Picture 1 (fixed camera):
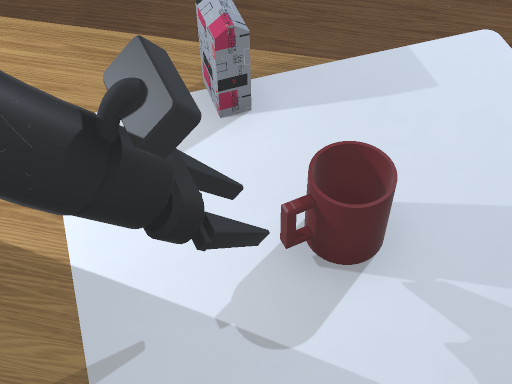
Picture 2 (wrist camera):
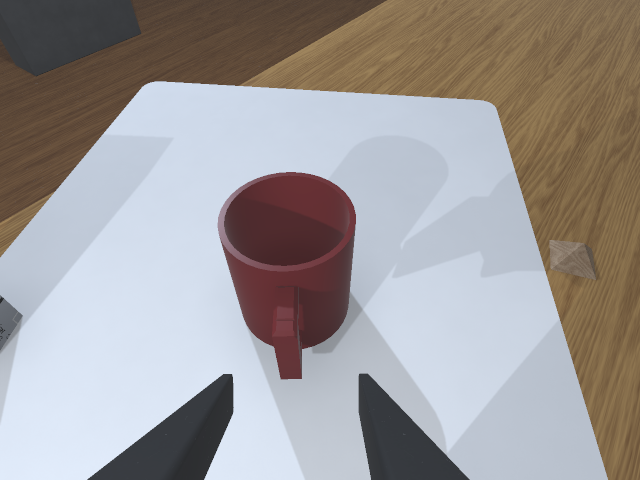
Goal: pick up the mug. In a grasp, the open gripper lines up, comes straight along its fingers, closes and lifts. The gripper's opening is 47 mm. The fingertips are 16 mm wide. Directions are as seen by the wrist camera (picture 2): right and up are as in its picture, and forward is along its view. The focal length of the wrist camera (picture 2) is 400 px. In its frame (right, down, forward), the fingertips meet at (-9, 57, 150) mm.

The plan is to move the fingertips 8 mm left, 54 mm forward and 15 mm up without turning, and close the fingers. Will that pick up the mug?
Yes.

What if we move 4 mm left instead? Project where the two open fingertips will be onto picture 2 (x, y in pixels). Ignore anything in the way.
(223, 392) and (348, 392)

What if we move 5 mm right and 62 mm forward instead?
(267, 347) and (356, 347)

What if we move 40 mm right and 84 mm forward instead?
(332, 338) and (412, 337)
